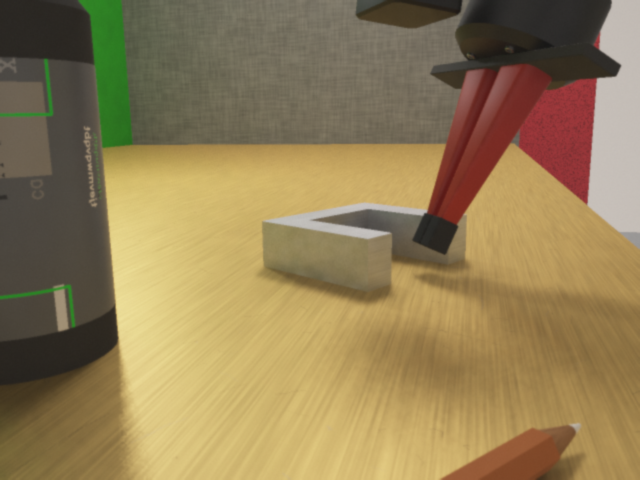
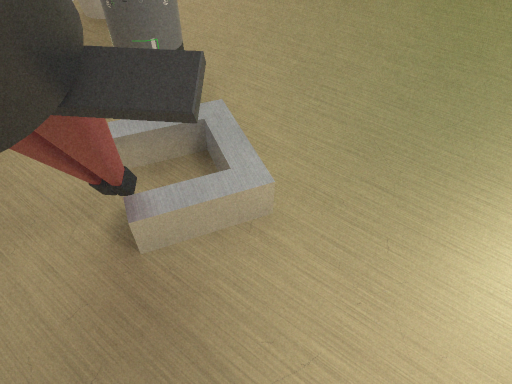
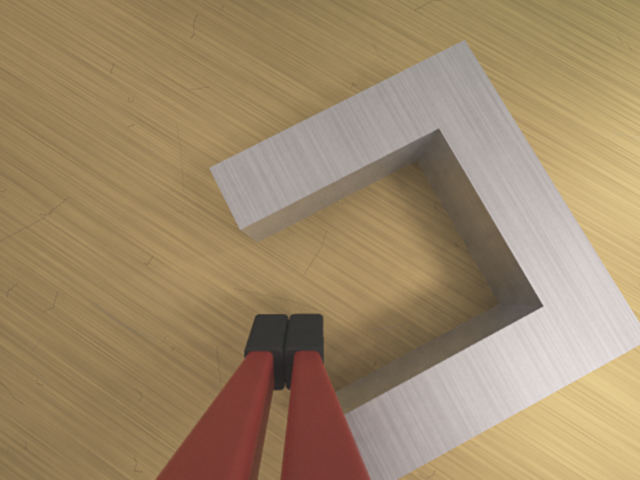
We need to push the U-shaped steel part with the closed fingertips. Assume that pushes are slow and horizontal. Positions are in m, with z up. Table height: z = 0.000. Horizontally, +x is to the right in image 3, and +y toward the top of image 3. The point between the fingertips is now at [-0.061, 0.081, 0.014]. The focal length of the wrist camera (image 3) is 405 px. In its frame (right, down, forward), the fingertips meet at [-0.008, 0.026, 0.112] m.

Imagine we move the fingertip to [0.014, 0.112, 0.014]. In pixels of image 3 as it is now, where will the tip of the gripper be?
[553, 221]

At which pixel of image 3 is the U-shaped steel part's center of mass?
[433, 243]

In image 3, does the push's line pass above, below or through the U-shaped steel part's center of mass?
Below it

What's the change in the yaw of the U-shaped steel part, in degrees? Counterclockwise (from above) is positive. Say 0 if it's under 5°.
11
